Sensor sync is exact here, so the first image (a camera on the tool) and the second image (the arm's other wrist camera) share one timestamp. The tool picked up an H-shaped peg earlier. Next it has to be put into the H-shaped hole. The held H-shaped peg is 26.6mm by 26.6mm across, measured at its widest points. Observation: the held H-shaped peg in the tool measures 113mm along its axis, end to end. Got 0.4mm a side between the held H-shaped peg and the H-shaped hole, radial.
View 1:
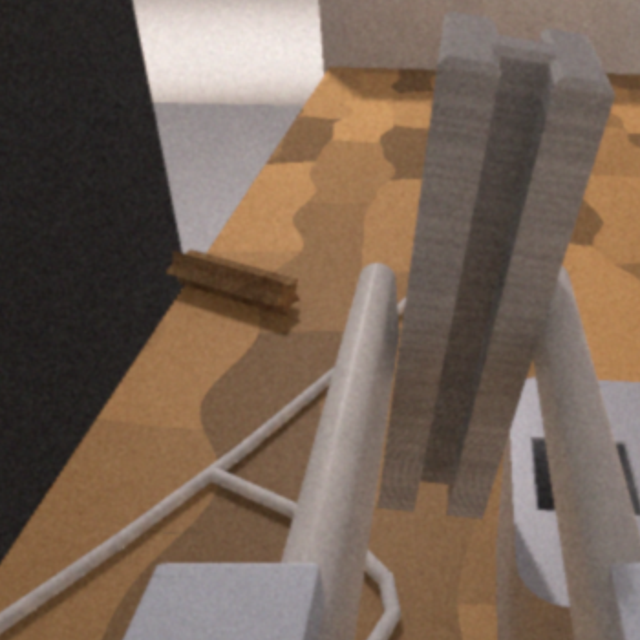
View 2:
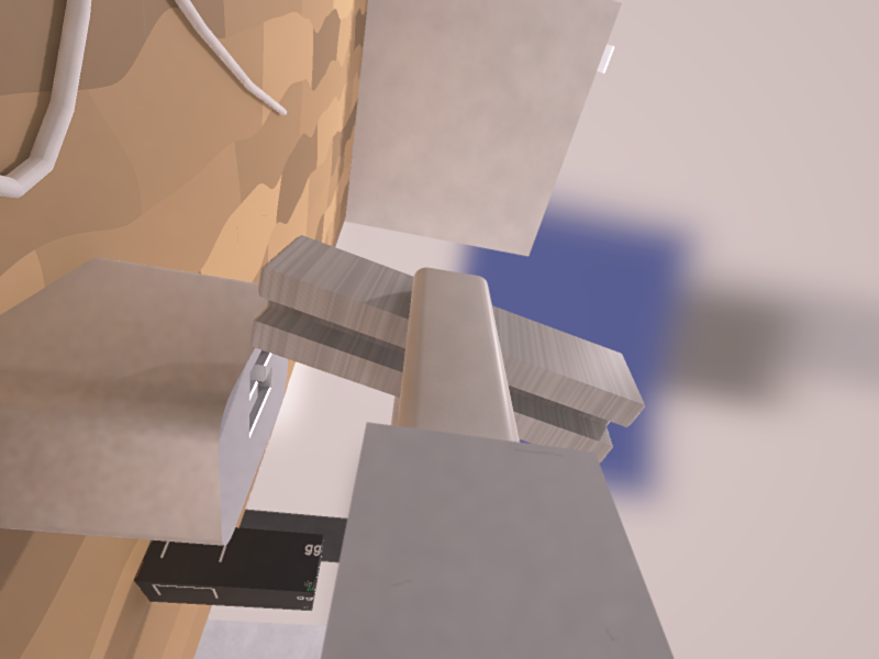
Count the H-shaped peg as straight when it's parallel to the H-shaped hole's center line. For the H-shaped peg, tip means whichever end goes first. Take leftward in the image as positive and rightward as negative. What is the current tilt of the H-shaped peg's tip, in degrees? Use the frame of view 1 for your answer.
8°
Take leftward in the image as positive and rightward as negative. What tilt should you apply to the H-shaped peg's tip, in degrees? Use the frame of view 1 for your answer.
-8°
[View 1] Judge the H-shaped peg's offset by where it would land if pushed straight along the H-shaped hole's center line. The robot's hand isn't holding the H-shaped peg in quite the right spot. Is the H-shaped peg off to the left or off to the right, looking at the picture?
It's off to the left.
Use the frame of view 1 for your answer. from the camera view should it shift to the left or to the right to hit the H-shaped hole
to the right
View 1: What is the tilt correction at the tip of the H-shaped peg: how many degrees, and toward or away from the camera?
8° toward the camera
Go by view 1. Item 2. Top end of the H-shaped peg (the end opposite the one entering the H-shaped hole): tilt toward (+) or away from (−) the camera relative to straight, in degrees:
8°
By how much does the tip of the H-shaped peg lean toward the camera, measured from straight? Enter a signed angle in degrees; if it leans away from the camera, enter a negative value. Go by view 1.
-8°
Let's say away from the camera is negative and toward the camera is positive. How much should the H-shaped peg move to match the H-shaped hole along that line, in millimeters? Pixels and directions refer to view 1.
-11.3 mm
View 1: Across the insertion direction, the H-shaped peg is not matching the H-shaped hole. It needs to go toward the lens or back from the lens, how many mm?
Back from the lens, 11.3 mm.
